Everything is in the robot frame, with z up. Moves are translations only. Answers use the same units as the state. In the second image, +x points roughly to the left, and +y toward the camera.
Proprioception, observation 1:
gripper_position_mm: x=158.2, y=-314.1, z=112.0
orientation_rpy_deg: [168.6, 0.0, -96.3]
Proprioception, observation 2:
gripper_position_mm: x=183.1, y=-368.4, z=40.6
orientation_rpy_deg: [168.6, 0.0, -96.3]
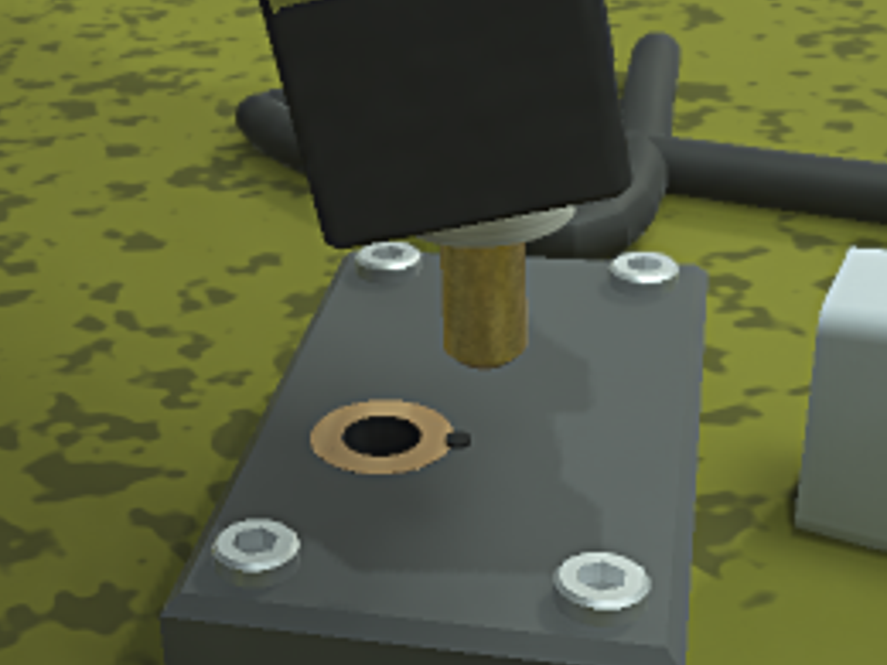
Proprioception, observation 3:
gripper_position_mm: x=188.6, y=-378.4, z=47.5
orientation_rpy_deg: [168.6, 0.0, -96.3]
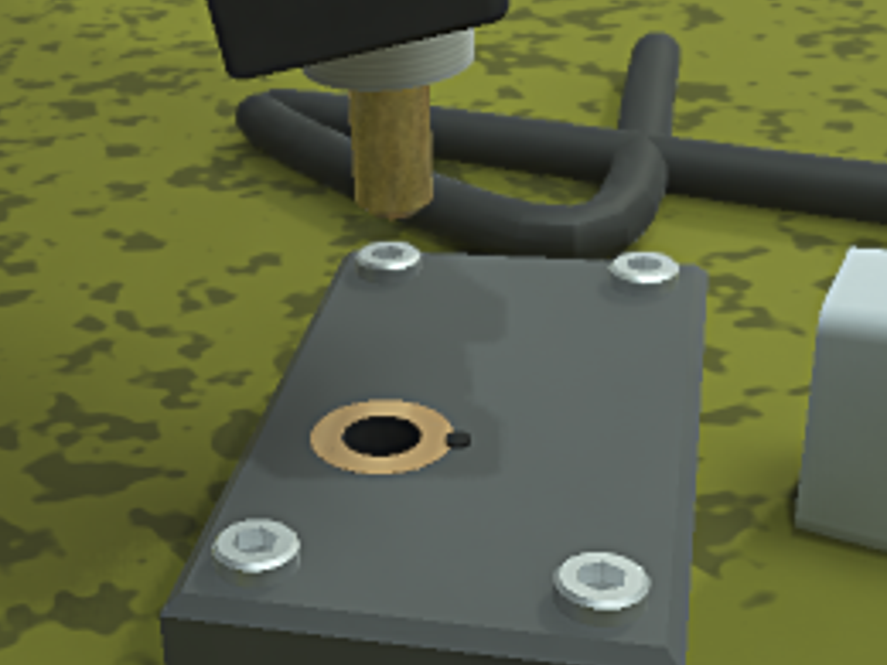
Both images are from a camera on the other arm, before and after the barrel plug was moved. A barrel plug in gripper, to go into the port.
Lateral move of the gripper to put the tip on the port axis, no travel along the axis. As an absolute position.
x=190.1, y=-378.5, z=47.5
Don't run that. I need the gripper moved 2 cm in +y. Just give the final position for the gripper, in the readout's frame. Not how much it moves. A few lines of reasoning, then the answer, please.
Now at x=188.6, y=-378.4, z=47.5
Move by x=0.0, y=20.0, z=0.0
x: 188.6 + 0.0 = 188.6
y: -378.4 + 20.0 = -358.4
z: 47.5 + 0.0 = 47.5
So: x=188.6, y=-358.4, z=47.5
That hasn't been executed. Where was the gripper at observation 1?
x=158.2, y=-314.1, z=112.0
